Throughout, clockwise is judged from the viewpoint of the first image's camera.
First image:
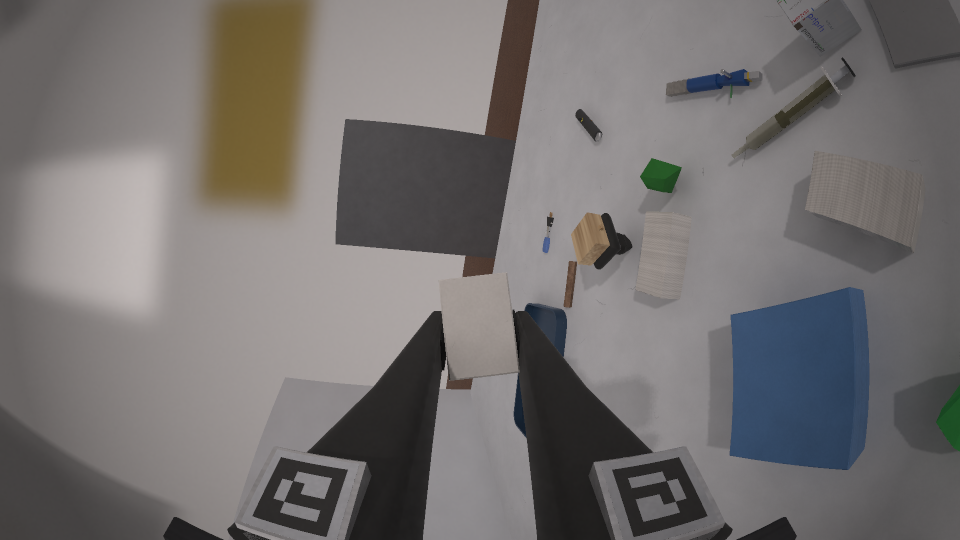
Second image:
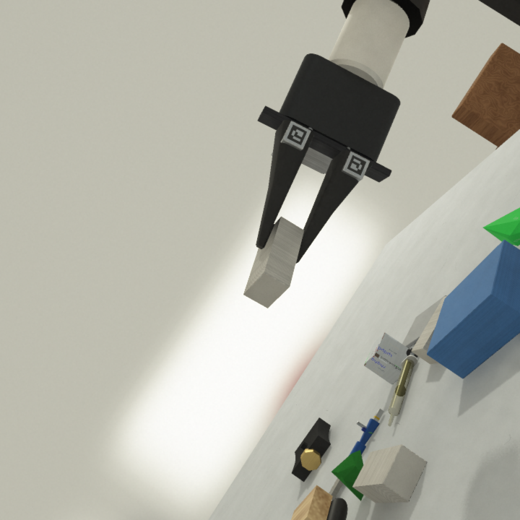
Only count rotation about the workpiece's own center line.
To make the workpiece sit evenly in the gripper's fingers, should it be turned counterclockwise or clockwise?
clockwise
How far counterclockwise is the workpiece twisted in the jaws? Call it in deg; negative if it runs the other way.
6.6
